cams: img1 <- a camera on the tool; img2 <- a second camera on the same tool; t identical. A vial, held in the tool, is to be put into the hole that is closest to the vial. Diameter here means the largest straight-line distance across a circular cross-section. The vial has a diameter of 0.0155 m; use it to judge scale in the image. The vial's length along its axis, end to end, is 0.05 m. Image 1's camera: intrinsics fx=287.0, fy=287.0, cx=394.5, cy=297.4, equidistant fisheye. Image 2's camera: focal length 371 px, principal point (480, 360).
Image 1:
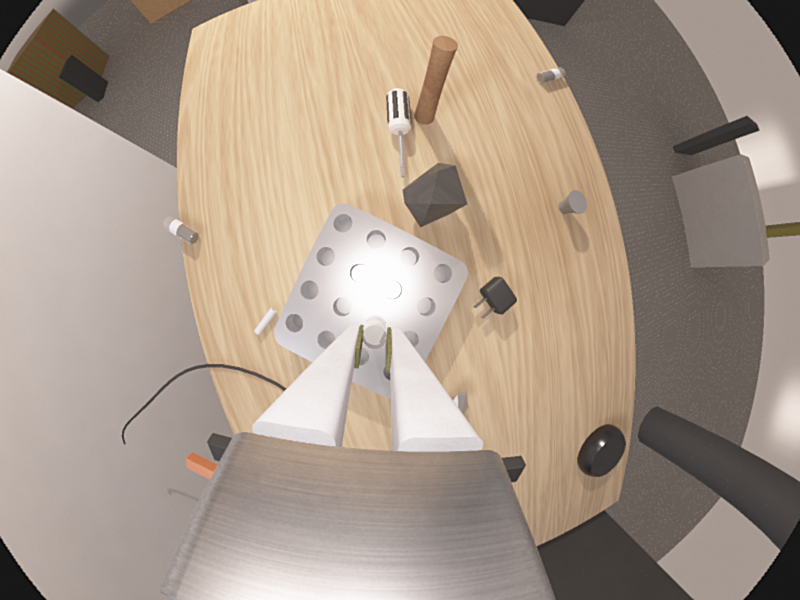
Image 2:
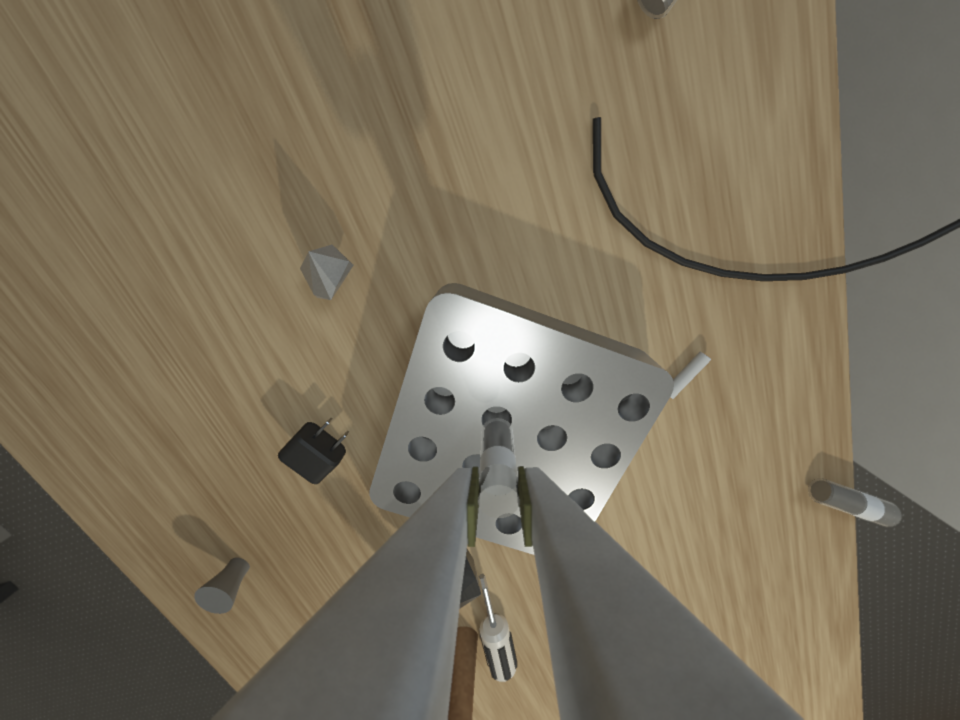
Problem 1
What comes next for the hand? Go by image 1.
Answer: It's lined up and straight, so slide it straight in.
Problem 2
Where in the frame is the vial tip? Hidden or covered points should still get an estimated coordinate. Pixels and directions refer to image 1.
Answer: (375, 325)
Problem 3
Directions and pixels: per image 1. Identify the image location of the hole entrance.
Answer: (376, 323)
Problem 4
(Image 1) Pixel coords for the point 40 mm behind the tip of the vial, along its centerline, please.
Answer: (374, 334)
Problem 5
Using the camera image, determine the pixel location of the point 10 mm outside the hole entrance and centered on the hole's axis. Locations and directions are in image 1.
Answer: (375, 325)
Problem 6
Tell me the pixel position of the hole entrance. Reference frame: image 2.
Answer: (496, 419)
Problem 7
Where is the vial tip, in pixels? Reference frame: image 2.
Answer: (497, 430)
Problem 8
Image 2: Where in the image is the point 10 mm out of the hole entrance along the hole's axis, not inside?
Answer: (496, 430)
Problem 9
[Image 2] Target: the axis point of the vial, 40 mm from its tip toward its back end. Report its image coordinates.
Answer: (498, 484)
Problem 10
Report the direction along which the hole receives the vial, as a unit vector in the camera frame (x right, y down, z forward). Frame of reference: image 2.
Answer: [0.03, -0.35, 0.93]
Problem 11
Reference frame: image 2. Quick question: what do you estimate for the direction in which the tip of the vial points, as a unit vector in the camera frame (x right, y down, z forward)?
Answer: [0.03, -0.35, 0.93]
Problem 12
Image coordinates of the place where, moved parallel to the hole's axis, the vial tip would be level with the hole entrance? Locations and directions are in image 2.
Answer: (497, 419)
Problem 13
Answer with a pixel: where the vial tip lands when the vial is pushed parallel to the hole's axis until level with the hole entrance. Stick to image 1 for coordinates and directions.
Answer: (375, 323)
